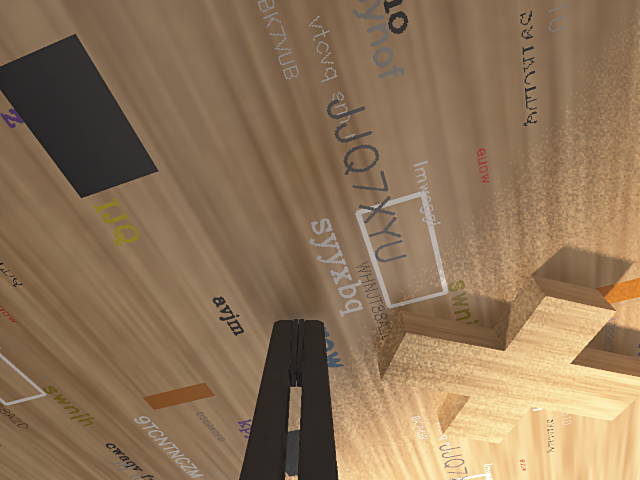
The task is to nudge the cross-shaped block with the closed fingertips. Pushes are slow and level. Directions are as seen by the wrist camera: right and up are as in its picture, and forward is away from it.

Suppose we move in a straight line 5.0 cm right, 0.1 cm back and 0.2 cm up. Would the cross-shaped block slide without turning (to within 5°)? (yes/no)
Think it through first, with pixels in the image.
The push goes from (299, 326) to (437, 320).
In the image, it goes mostly right.
The center of mass is at (512, 368).
The push's line passes above the center of mass.
Pushing right, above the center of mass, turns it clockwise.
Answer: no
